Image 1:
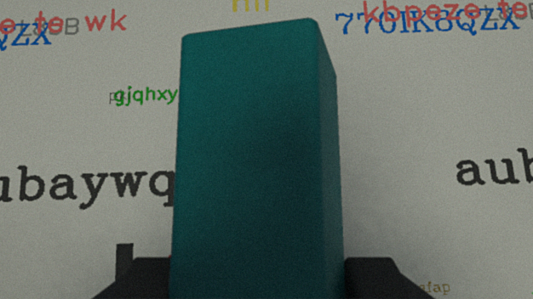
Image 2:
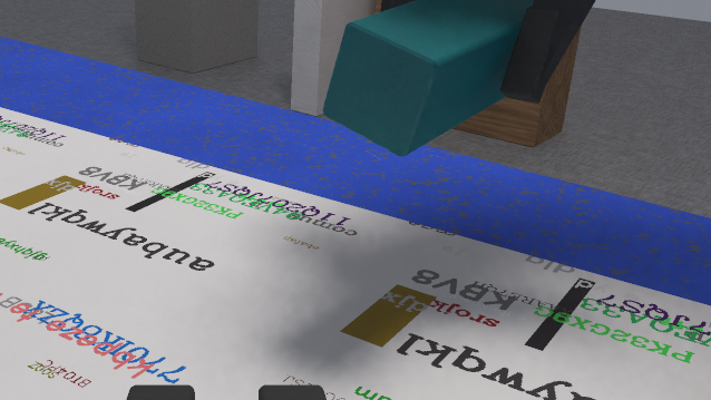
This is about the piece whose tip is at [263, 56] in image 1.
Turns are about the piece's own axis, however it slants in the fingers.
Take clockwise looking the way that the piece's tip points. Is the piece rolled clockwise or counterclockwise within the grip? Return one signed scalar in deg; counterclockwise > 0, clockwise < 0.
15
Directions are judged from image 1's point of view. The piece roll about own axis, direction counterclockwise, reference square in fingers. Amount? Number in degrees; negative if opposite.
15
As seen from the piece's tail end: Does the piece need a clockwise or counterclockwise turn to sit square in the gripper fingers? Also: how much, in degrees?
clockwise, 15°
